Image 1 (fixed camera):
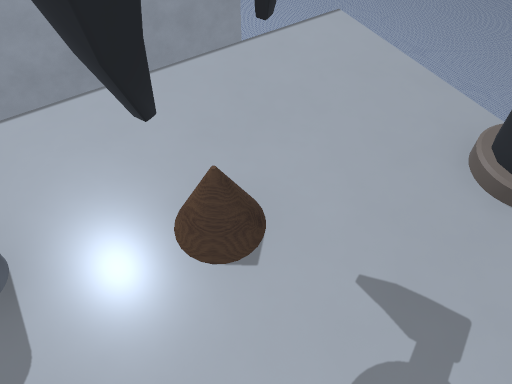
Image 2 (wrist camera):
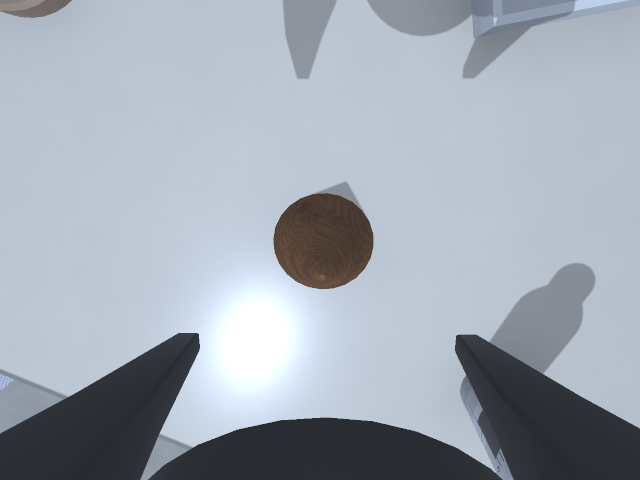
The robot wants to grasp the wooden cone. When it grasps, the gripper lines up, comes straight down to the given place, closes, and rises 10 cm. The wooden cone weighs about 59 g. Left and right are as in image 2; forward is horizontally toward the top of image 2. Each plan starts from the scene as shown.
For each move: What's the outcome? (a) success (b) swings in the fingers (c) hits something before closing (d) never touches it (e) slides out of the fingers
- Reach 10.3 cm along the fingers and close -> e
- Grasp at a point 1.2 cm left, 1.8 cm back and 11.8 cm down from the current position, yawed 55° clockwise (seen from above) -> e
